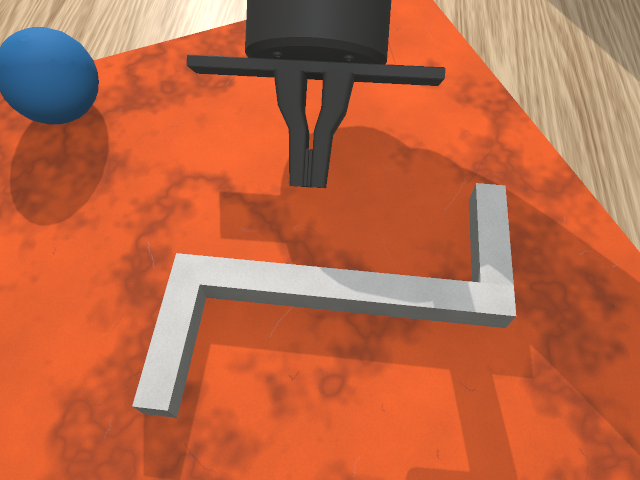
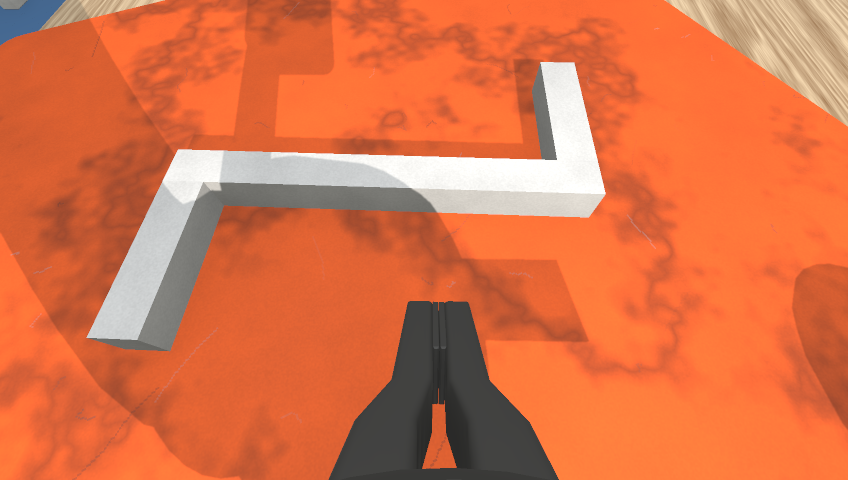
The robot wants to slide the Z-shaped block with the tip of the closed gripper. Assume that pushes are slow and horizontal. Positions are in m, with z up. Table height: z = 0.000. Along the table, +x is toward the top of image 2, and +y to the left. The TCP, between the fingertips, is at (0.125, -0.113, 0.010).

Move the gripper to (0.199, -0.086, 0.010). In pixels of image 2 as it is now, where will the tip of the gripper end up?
(366, 144)

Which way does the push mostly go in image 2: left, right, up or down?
up

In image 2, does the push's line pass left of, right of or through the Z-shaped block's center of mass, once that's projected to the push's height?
Through it

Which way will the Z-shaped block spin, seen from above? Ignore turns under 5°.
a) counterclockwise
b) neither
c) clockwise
b

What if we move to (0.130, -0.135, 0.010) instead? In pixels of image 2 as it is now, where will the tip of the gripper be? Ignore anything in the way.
(511, 313)

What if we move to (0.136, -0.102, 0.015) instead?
(401, 290)

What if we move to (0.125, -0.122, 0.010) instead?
(468, 328)
